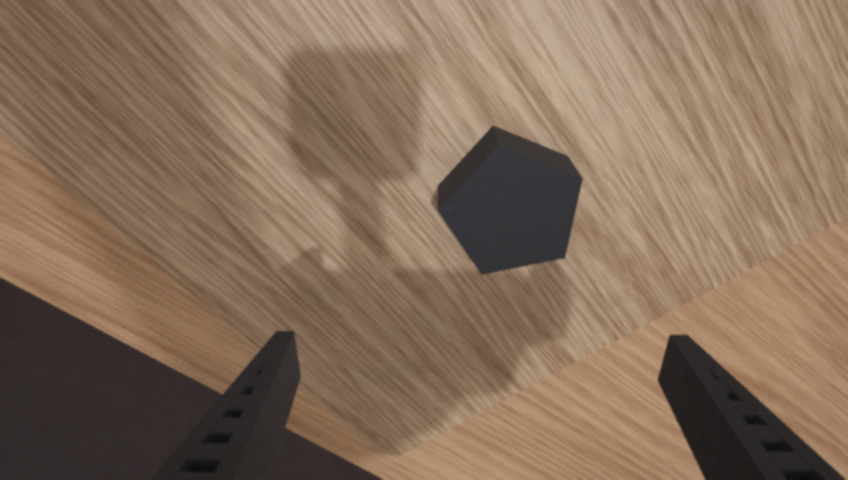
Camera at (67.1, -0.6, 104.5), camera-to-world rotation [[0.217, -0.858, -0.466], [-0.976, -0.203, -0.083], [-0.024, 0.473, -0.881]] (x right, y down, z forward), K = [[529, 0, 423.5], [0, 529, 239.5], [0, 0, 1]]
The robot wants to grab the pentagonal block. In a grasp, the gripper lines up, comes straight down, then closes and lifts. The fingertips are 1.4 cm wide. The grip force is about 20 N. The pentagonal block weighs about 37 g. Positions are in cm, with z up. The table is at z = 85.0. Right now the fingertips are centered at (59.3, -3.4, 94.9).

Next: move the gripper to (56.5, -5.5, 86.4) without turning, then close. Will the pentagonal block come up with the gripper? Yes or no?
No

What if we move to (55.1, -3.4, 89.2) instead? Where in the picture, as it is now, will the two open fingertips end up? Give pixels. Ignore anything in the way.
(322, 338) and (554, 340)

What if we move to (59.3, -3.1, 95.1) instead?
(283, 355) and (653, 359)

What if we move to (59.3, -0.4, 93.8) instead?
(188, 300) and (530, 303)

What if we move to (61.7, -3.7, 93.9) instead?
(330, 246) and (701, 248)
